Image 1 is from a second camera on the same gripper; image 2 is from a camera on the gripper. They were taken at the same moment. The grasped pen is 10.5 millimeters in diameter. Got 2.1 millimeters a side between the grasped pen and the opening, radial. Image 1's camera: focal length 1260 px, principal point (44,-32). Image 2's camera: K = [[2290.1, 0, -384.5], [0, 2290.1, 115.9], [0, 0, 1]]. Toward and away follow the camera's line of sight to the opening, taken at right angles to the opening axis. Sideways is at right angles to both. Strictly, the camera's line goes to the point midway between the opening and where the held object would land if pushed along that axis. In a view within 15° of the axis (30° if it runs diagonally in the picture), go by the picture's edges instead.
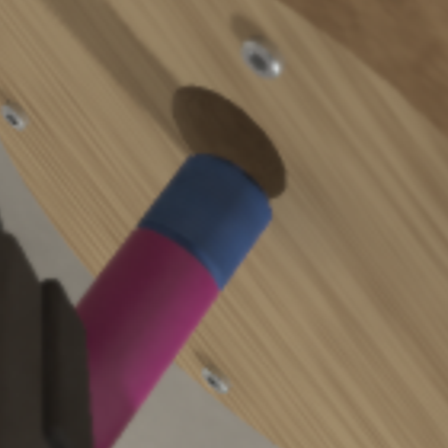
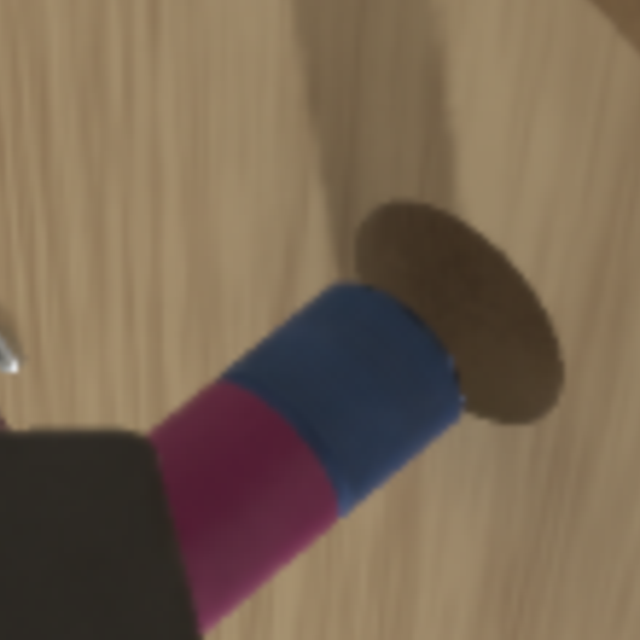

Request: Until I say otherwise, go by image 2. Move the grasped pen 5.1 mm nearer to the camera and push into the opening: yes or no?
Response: No. Swing the grasped pen's rear end 3° toward the top of the picture and 7° nearer to the camera, pivoting on its leading end. Then make that move, and slide it straight in.
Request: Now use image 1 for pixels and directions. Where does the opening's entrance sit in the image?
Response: (227,143)
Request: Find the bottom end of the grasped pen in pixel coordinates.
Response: (233,182)
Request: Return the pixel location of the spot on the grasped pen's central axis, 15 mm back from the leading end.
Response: (150,297)
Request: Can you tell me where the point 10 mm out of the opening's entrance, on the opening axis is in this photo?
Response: (163,208)
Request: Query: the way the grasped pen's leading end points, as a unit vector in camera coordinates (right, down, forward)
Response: [0.61, -0.67, 0.42]
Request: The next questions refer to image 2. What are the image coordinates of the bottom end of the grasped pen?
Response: (402,344)
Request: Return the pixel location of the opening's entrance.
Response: (454,313)
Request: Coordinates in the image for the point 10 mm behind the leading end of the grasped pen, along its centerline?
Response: (279,446)
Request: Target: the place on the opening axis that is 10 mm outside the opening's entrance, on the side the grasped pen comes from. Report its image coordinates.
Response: (329,404)
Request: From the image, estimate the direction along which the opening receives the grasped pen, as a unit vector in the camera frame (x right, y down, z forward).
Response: [0.81, -0.47, 0.34]
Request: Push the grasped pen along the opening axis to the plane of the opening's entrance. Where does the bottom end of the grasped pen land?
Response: (410,338)
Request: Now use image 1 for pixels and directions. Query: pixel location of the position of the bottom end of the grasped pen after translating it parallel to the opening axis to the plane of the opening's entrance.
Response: (237,178)
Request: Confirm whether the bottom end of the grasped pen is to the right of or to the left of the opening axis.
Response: right
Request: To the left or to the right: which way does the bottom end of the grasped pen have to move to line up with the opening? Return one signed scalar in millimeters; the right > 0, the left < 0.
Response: -3.2
